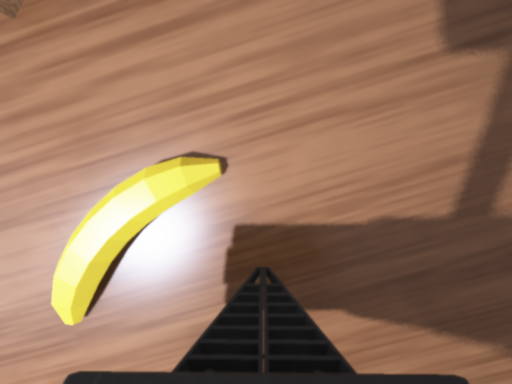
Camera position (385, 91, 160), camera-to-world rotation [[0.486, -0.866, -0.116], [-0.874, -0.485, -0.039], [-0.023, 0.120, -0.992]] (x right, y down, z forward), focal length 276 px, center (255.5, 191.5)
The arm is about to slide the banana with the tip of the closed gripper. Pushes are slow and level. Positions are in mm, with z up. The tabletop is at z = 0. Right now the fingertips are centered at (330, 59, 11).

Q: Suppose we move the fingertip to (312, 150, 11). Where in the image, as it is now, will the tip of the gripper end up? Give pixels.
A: (106, 221)

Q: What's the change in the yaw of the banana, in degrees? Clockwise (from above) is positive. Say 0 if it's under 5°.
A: -16

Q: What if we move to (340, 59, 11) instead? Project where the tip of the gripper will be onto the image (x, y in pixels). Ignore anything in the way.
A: (271, 256)

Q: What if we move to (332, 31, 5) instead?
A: (307, 286)

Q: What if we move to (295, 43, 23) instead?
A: (258, 348)
